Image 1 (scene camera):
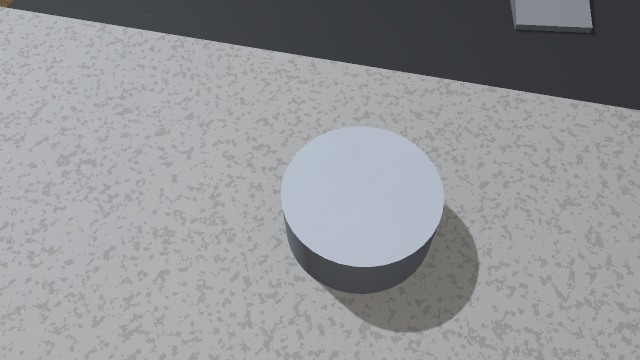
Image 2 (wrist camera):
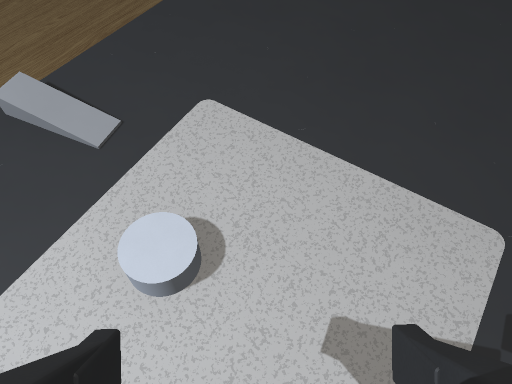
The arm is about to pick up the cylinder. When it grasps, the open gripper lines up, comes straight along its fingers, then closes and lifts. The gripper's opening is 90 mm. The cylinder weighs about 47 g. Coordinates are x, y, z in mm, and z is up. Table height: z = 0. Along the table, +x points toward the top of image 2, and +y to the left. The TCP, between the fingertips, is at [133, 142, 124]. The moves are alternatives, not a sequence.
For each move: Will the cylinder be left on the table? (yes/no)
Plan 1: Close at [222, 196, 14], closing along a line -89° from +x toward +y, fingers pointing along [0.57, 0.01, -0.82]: no
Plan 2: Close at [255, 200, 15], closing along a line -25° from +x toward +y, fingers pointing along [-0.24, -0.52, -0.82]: yes
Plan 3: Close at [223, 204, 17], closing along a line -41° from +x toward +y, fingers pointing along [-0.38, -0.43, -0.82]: no
